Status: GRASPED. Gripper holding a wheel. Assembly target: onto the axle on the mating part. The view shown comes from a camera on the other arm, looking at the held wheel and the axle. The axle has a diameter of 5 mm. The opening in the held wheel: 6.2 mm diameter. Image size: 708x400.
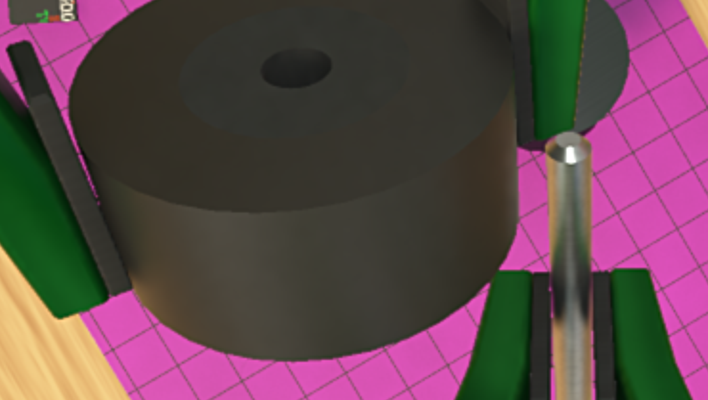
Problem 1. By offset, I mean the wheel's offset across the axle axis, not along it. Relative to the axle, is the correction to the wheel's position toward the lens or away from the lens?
Away from the lens
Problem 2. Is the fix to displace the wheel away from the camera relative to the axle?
Yes
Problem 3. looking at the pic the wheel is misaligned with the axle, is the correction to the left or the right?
to the right
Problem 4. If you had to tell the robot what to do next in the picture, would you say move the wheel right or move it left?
I'd say move it right.
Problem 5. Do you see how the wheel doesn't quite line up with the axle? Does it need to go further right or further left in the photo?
It needs to go further right.
